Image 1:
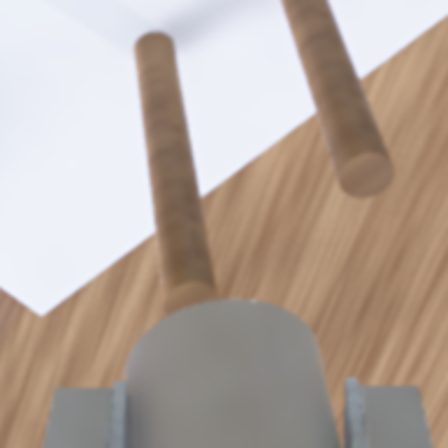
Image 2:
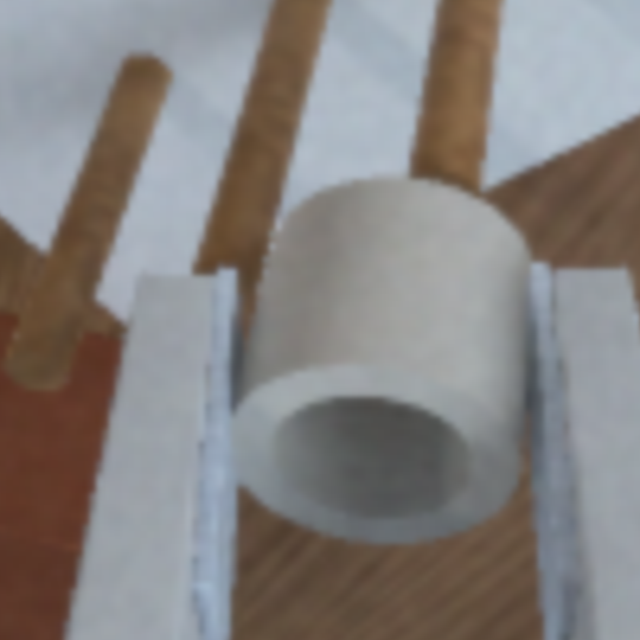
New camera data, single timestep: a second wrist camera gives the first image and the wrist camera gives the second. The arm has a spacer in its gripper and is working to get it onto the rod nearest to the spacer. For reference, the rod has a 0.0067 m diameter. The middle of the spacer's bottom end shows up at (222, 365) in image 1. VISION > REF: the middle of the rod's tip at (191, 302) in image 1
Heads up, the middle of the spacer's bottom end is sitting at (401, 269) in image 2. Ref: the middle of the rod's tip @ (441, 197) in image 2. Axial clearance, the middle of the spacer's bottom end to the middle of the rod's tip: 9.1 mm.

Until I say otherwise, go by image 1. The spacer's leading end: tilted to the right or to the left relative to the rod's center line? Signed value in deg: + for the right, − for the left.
+1
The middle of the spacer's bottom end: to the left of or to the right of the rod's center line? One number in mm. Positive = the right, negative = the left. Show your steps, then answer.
Leading end at (222, 365), rod at (191, 302)
Gap along the axis ≈ 9.1 mm
Pushed straight on, it lands at (211, 300)
Its miss has a component of 20.2 px to the right
Scale that way ≈ 8.4 px/mm
Offset = 20.2 / 8.4 = 2.4 mm
Answer: +2.4
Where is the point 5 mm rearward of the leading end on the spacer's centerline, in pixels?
(227, 406)
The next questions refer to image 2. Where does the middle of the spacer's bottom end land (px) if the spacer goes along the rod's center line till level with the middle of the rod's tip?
(414, 195)
